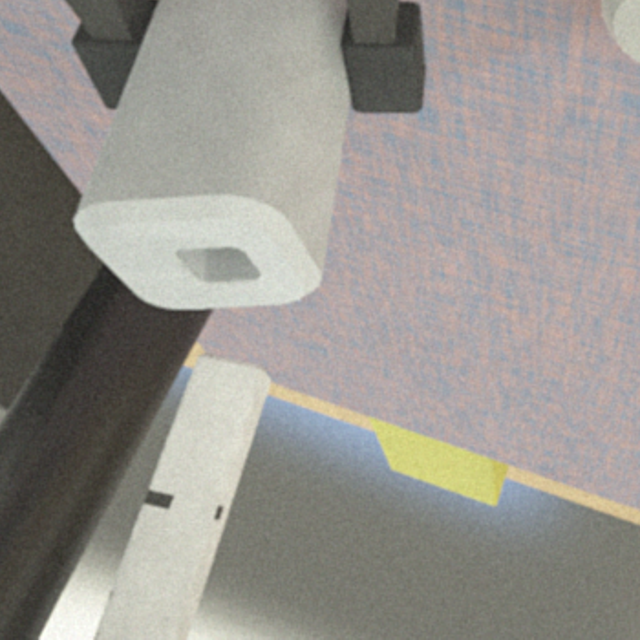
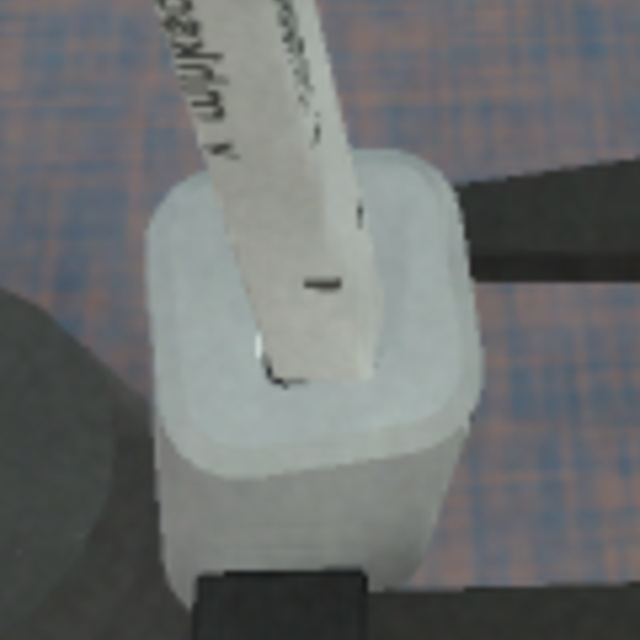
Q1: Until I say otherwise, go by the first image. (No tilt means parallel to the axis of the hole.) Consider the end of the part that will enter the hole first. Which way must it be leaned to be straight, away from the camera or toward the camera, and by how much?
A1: Away from the camera, 14°

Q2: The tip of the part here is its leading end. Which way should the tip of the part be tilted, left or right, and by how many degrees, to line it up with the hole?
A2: Left, 7 degrees

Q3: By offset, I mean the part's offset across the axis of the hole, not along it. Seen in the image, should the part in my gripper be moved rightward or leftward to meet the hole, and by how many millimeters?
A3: Leftward, 4.4 mm

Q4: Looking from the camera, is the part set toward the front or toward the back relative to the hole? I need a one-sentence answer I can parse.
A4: It is set toward the front.

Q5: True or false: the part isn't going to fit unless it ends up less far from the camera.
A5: False
